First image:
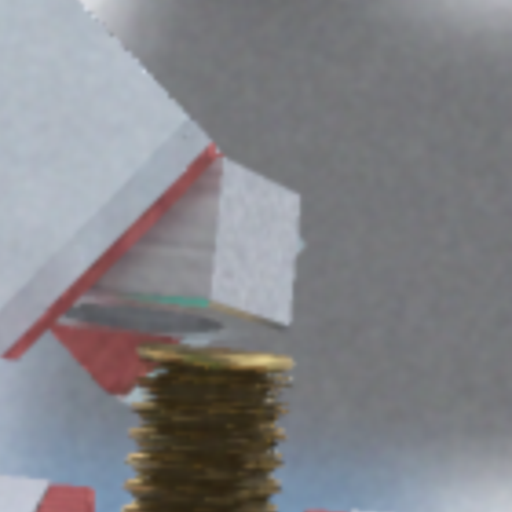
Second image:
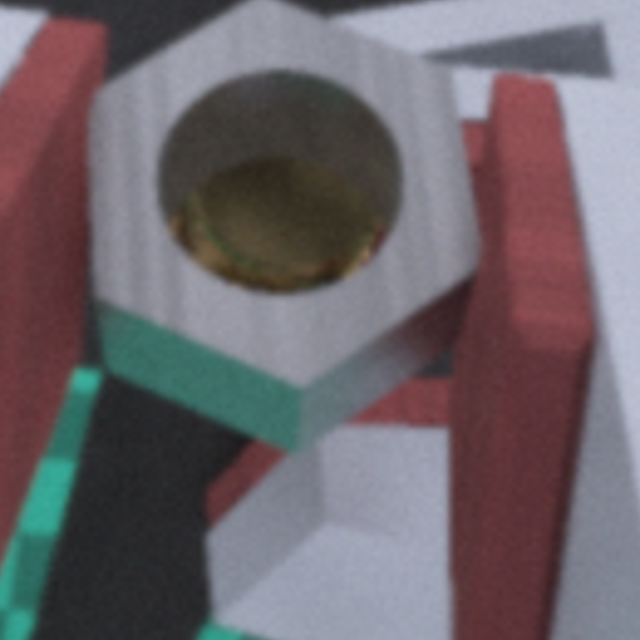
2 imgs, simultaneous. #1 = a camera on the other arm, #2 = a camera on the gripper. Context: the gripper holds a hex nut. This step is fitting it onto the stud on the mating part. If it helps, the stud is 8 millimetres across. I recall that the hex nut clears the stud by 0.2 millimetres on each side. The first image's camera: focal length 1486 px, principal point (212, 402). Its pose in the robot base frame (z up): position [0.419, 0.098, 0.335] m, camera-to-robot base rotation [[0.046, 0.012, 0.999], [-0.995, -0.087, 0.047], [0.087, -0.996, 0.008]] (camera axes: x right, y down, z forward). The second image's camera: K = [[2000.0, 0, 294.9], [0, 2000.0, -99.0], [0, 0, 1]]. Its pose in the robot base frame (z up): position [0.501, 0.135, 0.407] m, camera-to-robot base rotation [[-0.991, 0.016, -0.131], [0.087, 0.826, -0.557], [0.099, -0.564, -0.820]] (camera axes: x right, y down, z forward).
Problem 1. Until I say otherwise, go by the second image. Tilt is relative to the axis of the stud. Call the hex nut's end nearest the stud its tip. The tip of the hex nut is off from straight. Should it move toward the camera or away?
toward
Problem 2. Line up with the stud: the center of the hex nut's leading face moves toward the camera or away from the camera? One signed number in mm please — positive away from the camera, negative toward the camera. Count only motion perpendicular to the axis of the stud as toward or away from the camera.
4
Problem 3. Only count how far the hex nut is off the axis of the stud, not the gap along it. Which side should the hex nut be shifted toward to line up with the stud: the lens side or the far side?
the far side
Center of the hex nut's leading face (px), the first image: (139, 319)
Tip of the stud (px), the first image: (215, 349)
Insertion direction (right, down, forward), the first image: [-0.09, 0.99, 0.08]
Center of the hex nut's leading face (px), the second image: (277, 261)
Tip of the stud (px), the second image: (287, 178)
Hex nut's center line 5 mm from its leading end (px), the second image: (279, 201)
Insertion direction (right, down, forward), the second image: [-0.18, 0.57, 0.80]
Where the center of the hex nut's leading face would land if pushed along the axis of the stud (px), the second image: (271, 273)
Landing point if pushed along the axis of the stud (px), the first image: (137, 341)
